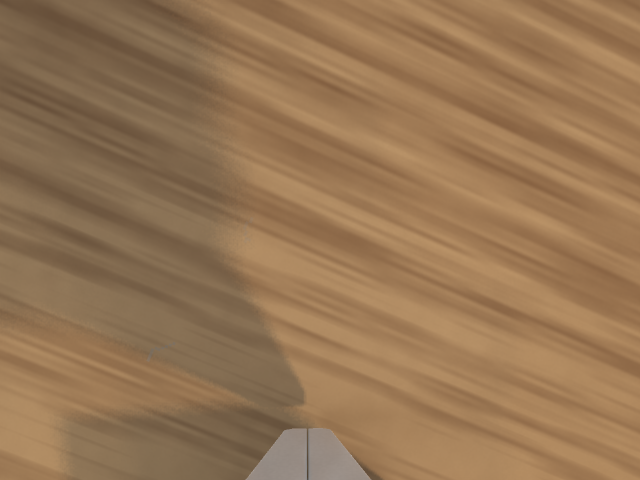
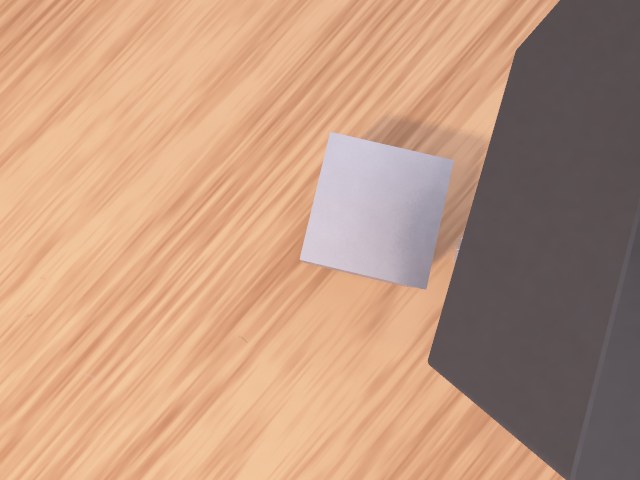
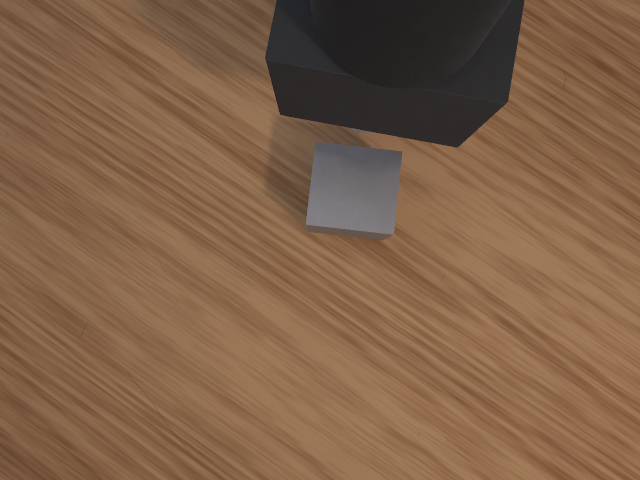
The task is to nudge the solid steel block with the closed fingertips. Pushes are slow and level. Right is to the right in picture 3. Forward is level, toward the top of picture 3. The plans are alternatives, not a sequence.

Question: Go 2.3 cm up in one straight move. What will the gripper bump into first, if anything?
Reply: Nothing

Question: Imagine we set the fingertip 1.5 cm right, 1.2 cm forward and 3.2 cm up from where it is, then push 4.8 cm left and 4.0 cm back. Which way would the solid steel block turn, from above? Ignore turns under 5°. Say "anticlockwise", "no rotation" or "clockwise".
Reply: anticlockwise

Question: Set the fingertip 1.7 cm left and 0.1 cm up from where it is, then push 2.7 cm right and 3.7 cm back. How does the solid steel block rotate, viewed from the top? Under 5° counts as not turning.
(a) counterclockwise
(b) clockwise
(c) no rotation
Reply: b
